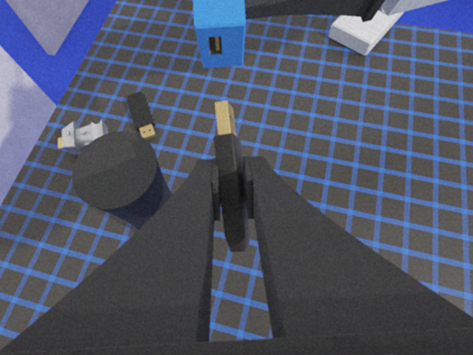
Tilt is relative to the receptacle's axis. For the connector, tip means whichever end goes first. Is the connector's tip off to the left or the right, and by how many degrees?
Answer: The left, 3°
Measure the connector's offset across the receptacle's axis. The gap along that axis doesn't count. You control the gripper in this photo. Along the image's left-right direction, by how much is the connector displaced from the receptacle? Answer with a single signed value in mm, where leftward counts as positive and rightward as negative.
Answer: -2.0 mm
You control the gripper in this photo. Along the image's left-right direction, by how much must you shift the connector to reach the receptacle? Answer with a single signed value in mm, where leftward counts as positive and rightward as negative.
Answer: +2.0 mm
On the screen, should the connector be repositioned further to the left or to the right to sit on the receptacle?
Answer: It should be repositioned further to the left.
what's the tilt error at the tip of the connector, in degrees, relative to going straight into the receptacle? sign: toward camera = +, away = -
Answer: +5°
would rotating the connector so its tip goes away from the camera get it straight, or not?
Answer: yes
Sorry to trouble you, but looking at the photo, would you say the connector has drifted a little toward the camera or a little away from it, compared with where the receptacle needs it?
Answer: toward
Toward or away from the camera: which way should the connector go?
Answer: Away from the camera
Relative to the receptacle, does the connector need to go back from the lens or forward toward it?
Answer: Back from the lens, 3.7 mm.
